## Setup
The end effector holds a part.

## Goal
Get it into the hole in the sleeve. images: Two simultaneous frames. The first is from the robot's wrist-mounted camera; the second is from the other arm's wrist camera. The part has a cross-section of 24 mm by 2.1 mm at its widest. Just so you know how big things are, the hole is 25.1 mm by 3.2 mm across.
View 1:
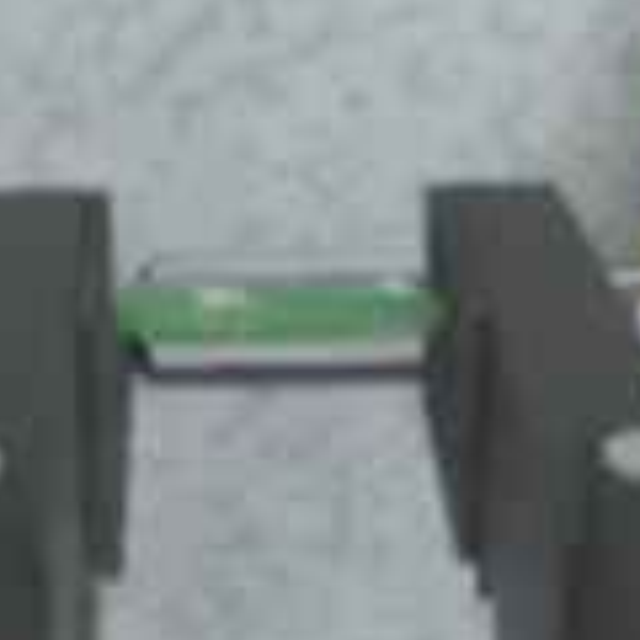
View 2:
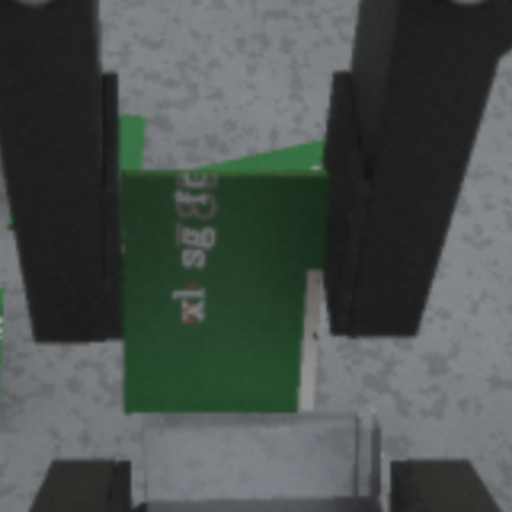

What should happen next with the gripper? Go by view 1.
Tilt the part's tail end 11° toward the top of the picture, pivoting on its leading end. Move the part 5.5 mm right. Then push it straight in.
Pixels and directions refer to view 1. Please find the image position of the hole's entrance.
[320, 297]
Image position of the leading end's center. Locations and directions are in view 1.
[258, 293]
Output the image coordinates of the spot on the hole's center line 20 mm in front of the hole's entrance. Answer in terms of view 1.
[334, 264]
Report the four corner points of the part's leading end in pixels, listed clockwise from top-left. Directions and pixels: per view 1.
[119, 283], [396, 279], [396, 303], [120, 307]
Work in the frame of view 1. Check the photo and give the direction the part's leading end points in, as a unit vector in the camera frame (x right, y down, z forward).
[-0.02, 0.08, 1.00]
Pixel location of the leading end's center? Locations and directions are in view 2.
[218, 409]
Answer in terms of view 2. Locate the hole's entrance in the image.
[260, 416]
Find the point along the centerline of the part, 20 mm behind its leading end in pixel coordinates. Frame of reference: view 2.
[222, 266]
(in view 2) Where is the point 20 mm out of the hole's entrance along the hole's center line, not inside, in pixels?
[262, 263]
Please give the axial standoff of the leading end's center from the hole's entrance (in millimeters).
0.9
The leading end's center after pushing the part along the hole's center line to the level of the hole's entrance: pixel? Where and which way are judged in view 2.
[218, 416]
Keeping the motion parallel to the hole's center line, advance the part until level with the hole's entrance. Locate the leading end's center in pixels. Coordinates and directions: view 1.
[258, 294]
